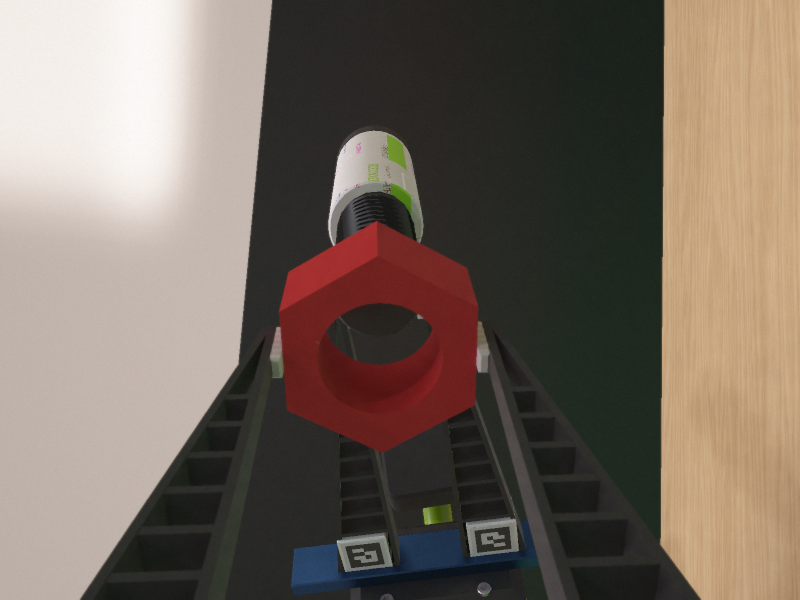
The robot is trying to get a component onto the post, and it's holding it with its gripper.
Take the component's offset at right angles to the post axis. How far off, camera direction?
5 mm too close to the camera.
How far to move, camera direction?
5 mm away from the camera.
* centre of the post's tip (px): (377, 296)
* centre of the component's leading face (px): (379, 315)
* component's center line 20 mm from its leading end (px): (380, 359)
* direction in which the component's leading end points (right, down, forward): [-0.03, -0.42, 0.91]
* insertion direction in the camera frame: [-0.03, -0.41, 0.91]
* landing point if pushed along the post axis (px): (378, 277)
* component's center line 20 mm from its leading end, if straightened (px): (380, 358)
